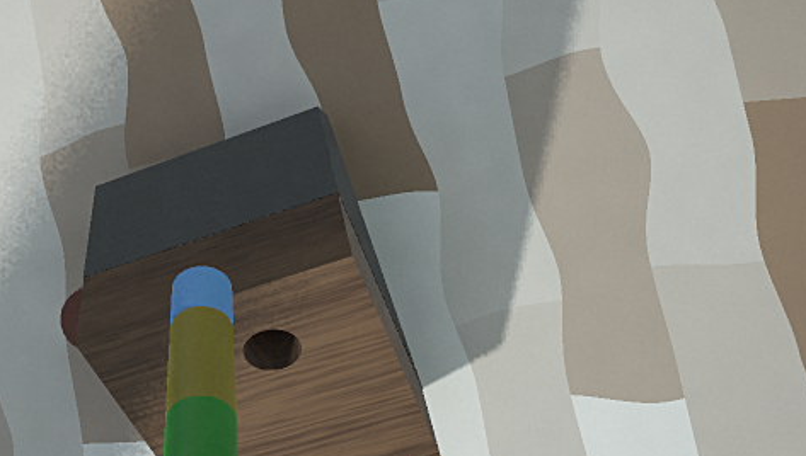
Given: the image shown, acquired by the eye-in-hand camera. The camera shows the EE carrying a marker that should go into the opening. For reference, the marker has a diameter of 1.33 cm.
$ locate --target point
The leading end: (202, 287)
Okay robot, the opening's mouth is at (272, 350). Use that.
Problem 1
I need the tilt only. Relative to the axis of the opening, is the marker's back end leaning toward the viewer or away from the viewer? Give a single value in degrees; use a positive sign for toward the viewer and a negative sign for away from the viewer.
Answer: 3.7
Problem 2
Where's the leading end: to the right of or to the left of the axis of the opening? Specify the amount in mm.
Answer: left, 15 mm
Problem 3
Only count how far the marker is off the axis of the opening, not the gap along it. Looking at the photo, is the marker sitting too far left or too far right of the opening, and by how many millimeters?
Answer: Too far left, 15 mm
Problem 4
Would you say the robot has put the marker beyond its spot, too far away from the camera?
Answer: No
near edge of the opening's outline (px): (271, 329)
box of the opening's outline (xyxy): [243, 329, 301, 370]
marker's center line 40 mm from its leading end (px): (201, 427)
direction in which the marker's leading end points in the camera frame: [0.01, -0.51, 0.86]
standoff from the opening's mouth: 7 mm
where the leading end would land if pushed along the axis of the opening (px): (201, 266)
